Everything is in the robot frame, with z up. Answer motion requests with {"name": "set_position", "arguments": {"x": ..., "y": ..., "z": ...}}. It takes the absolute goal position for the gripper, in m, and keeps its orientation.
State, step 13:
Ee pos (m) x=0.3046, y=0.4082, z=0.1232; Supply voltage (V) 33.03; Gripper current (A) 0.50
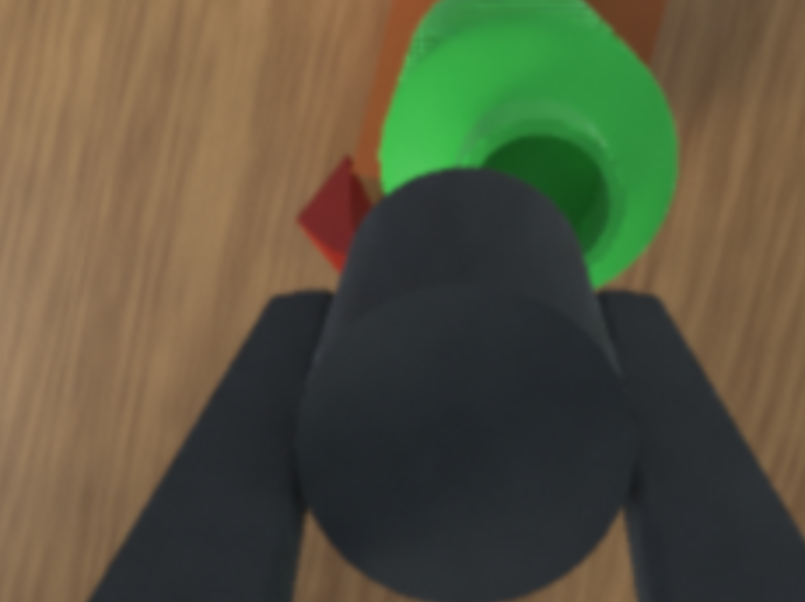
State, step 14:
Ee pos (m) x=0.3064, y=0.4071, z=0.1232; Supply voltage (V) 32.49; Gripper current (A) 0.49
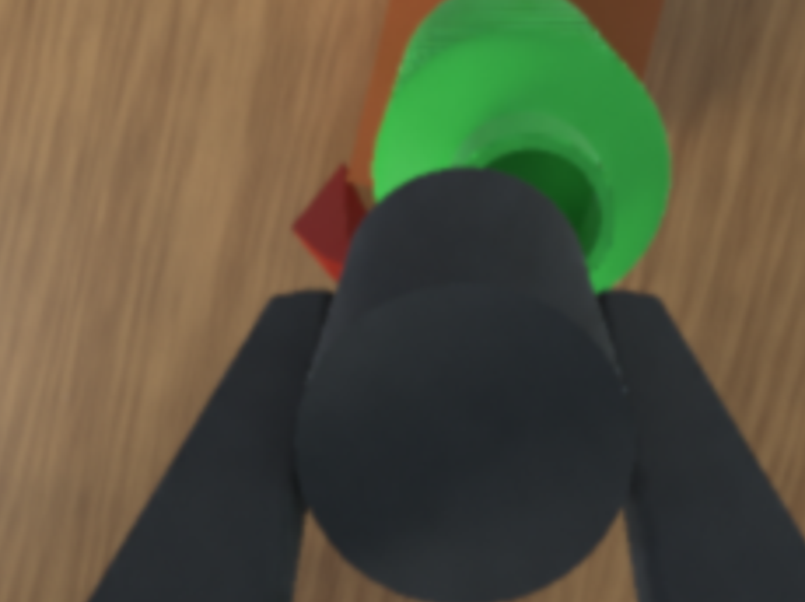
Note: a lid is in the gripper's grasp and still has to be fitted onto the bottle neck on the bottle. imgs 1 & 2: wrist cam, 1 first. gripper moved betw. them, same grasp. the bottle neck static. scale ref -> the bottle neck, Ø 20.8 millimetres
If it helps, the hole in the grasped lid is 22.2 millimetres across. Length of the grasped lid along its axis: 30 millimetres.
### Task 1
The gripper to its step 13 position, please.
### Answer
{"name": "set_position", "arguments": {"x": 0.3046, "y": 0.4082, "z": 0.1232}}
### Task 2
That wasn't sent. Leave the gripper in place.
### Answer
{"name": "set_position", "arguments": {"x": 0.3064, "y": 0.4071, "z": 0.1232}}
